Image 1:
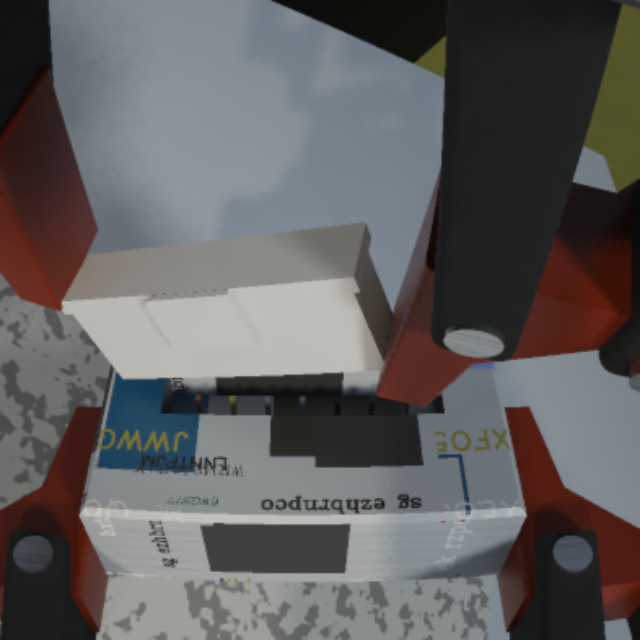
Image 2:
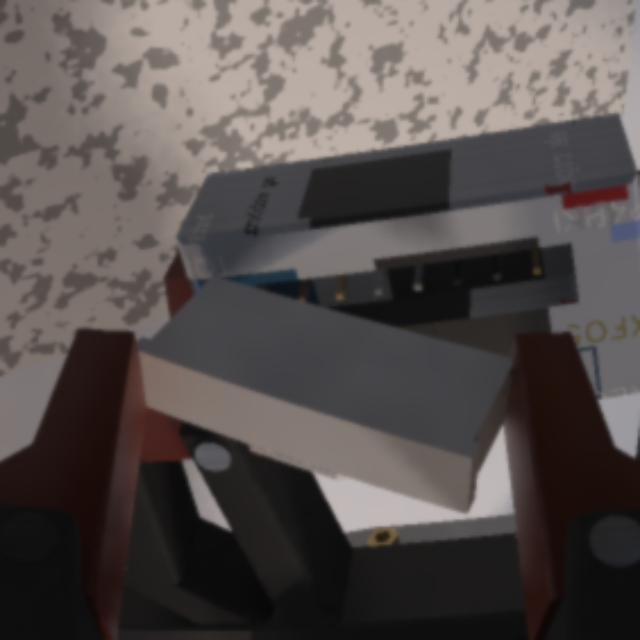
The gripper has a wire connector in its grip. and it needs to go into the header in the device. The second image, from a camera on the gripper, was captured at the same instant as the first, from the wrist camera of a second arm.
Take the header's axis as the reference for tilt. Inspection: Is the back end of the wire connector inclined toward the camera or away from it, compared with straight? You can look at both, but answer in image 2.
The back end is inclined 6° away from the camera.
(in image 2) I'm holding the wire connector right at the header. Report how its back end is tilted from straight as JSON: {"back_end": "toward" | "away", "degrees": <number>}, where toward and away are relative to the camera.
{"back_end": "away", "degrees": 6}
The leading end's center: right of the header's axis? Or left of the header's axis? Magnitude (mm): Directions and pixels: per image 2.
5.3 mm left
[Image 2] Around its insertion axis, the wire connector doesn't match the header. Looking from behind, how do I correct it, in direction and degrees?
Counter-clockwise by 12°
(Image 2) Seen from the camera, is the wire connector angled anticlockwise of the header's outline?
No
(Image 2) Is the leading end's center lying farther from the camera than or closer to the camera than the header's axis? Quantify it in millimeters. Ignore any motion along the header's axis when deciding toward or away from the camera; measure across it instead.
1.9 mm farther
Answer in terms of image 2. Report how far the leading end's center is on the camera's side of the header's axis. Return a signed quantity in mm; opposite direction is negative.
-1.9
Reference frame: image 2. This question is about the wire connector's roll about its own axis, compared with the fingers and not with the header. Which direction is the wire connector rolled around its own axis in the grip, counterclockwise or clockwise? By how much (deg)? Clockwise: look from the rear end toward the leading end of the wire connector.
2° counterclockwise
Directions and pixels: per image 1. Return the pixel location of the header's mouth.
x=302, y=391
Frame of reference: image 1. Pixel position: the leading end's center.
x=252, y=354
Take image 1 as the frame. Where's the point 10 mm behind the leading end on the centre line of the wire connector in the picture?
x=216, y=294
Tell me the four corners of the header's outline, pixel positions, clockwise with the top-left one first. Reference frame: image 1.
x=167, y=365, x=437, y=365, x=444, y=413, x=160, y=413
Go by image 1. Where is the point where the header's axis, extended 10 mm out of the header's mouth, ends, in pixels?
x=302, y=334
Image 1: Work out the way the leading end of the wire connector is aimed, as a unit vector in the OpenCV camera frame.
[0.33, 0.74, 0.58]
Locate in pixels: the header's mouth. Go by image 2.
x=417, y=295
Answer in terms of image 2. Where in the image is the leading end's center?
x=357, y=341
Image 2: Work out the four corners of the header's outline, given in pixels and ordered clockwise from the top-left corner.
x=255, y=284, x=571, y=242, x=579, y=302, x=272, y=340
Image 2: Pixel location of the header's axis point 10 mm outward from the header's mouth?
x=411, y=351
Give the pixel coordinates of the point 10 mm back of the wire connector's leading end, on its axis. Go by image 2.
x=312, y=403
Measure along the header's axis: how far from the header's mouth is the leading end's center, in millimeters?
6.9 mm
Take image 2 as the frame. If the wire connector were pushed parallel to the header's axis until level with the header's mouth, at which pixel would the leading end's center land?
x=364, y=303
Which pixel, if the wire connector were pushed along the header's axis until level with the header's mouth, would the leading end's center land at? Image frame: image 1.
x=254, y=392
